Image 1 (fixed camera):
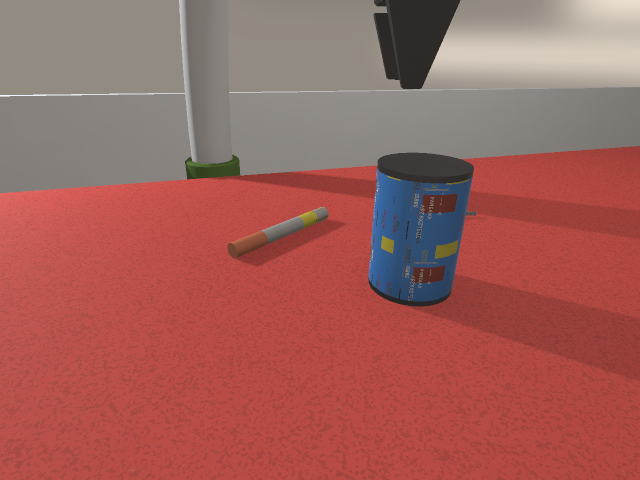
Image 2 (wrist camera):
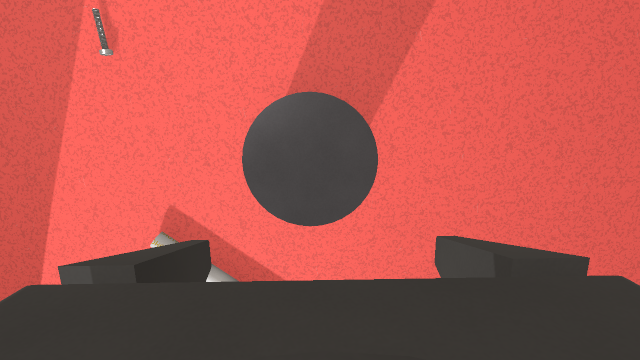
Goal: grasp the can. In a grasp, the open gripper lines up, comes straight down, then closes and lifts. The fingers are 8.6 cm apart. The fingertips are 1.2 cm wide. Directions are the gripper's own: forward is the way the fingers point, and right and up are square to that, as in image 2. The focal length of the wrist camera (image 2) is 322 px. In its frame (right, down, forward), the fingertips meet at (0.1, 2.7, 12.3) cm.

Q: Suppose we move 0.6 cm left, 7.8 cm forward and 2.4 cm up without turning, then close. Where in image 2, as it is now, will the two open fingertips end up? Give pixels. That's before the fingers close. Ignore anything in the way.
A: (239, 160) and (382, 157)

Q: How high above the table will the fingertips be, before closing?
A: 9.0 cm

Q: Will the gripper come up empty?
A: No

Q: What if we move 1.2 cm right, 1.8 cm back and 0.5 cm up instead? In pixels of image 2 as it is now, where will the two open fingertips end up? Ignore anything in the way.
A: (227, 263) and (491, 259)

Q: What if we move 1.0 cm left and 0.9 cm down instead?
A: (186, 275) and (407, 271)

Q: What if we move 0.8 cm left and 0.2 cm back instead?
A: (187, 256) and (416, 252)

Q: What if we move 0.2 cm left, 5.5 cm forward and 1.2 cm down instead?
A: (242, 229) and (396, 226)
